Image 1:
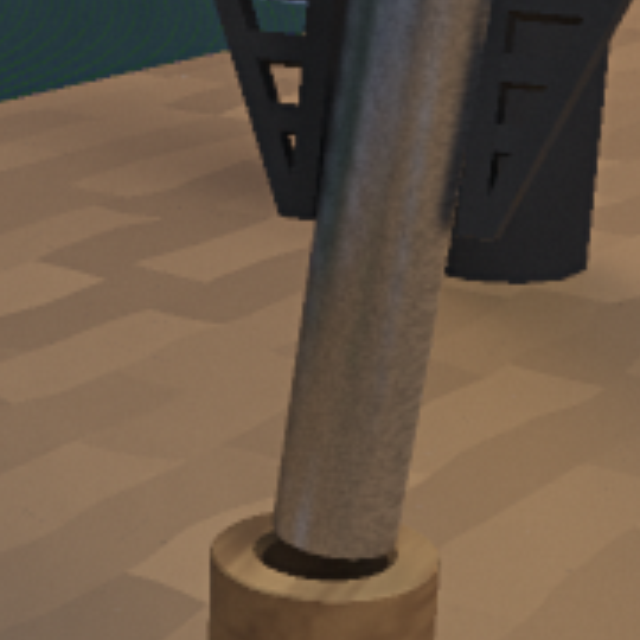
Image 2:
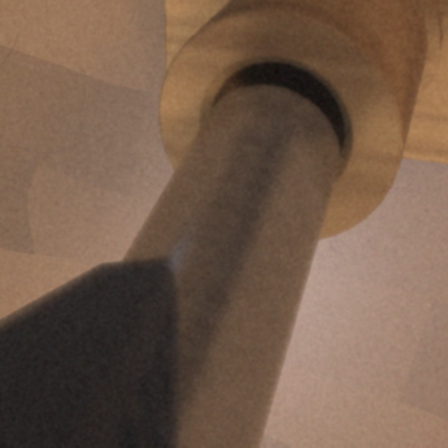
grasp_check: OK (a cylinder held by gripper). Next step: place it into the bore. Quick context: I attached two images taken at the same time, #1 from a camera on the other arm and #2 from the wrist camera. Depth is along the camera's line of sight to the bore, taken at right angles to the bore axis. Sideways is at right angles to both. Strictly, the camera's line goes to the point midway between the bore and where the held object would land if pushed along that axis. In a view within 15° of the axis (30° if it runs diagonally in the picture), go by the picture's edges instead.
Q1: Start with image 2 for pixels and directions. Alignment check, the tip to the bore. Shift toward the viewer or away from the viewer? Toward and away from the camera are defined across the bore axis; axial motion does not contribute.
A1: toward

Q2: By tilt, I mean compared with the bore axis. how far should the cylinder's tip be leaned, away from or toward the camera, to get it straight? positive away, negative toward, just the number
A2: +5°

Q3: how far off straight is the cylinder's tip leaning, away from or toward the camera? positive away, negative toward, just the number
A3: -5°

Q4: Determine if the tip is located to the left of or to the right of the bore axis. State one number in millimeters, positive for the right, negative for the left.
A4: 0.7

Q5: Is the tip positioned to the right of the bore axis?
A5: yes

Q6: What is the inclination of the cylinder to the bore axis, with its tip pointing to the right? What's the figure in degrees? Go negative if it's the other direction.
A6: -4

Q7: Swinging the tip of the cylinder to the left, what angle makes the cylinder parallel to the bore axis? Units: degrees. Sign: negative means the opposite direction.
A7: -4
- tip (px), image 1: [334, 531]
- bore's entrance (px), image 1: [325, 551]
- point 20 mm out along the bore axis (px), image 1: [331, 415]
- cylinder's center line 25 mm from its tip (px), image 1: [361, 361]
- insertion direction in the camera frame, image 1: [-0.05, 0.88, 0.48]
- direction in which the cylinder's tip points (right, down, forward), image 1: [-0.15, 0.86, 0.48]
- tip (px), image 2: [269, 148]
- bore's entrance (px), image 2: [274, 130]
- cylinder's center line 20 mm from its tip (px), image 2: [230, 240]
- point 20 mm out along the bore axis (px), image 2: [232, 200]
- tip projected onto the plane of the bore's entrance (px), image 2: [275, 138]
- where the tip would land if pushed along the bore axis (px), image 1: [333, 552]

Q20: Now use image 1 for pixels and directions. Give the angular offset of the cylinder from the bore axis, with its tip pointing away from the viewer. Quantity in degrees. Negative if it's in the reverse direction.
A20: 1

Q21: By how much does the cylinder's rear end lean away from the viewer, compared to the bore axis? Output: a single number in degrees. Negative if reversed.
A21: -1

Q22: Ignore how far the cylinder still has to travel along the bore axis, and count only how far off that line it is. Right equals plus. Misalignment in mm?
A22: 1.1 mm

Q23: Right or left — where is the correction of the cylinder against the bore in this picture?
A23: Left
